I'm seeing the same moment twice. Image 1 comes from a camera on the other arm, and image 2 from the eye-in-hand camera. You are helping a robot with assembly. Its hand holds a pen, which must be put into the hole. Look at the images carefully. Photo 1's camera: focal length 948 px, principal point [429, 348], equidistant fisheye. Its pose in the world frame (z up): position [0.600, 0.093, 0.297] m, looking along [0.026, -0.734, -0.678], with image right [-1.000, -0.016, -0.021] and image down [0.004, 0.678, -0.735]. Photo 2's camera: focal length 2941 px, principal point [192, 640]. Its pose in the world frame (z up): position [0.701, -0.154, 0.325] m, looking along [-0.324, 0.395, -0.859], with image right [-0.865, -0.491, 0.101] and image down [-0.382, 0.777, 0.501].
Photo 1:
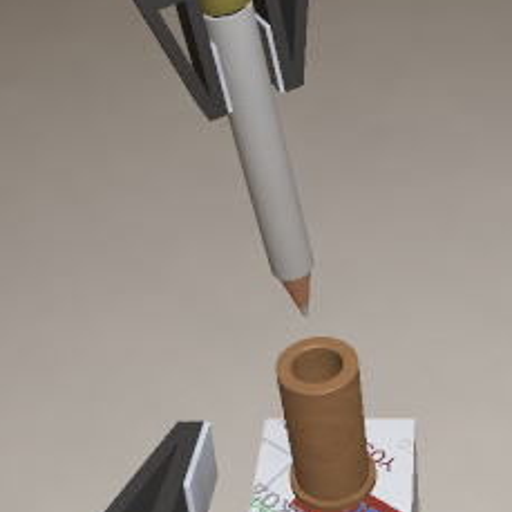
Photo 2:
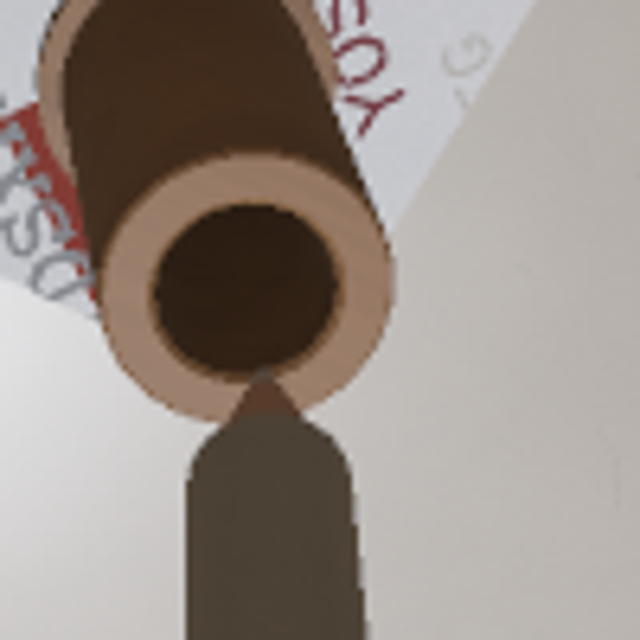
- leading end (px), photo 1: [306, 315]
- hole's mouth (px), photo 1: [316, 363]
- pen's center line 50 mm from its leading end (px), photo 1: [263, 154]
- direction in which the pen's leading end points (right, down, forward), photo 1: [0.11, 0.69, 0.71]
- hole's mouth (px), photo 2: [247, 292]
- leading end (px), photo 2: [263, 375]
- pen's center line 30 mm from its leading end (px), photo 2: [274, 587]
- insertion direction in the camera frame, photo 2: [-0.10, -0.50, 0.86]
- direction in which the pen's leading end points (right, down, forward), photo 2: [0.00, -0.51, 0.86]
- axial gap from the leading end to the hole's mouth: 16.5 mm
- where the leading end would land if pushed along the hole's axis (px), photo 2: [236, 281]
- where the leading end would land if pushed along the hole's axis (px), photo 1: [312, 362]
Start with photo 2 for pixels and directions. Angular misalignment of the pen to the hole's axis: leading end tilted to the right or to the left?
right
